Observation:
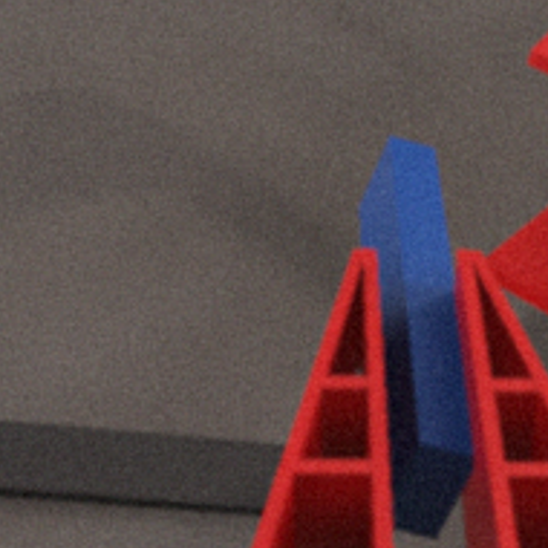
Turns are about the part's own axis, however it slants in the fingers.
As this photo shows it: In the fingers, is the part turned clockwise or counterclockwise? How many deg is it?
clockwise, 18°
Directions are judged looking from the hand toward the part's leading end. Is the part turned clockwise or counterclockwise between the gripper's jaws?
clockwise
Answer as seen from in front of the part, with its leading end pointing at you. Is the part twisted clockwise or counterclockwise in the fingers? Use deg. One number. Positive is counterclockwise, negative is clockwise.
18
